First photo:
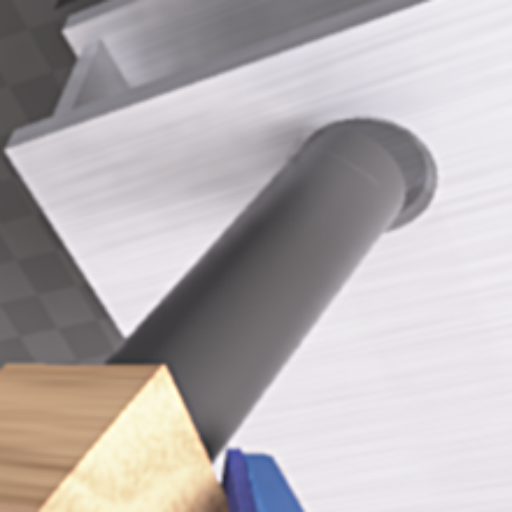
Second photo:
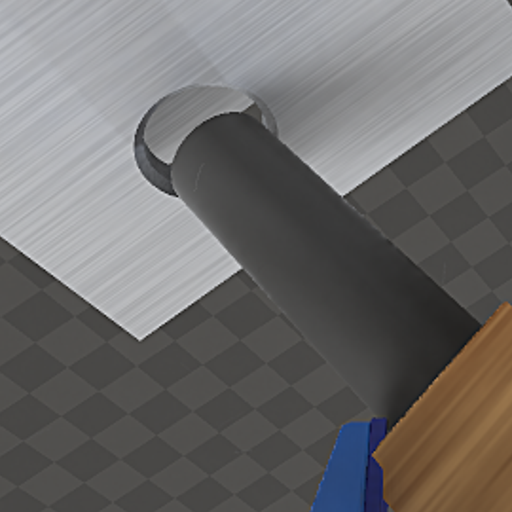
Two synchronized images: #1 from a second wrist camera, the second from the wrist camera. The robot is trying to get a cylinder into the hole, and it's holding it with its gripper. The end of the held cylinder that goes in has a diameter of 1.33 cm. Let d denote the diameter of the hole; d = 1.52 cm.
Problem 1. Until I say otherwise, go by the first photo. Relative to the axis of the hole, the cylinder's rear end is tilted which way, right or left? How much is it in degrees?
21° left

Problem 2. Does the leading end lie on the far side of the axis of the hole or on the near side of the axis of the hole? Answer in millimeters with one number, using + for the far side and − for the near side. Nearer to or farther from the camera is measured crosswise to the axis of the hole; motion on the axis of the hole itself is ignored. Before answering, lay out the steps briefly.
The first photo: leading end at (349, 178), hole at (359, 176)
The second photo: leading end at (221, 160), hole at (207, 143)
Let g be the gap along the axis, d the offset away from the first photo's camera, and s the offset to the right in the first photo
s ≈ -1.2 mm
In the first photo it looks 0.3 mm out along the axis: 0.58 g + 0.82 d + 0.01 s = 0.3
In the second photo it looks 2.4 mm out along the axis: 0.57 g - 0.82 d + 0.06 s = 2.4
Solving: g = 2.4 mm, d = -1.3 mm
Answer: -1.3
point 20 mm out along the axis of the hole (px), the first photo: (354, 285)
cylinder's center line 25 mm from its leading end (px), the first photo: (253, 295)
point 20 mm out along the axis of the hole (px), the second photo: (227, 245)
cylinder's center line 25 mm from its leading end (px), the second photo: (329, 269)
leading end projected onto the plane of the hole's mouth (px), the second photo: (218, 149)
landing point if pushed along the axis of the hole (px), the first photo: (350, 166)

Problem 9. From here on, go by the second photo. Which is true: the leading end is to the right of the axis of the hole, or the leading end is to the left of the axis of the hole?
right

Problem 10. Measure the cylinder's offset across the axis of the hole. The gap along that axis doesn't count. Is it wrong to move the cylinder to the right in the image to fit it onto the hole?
Yes

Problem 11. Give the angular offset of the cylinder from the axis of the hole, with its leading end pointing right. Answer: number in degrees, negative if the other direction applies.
-21

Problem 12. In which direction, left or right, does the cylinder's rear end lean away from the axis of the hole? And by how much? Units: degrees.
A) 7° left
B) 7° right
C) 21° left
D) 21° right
D
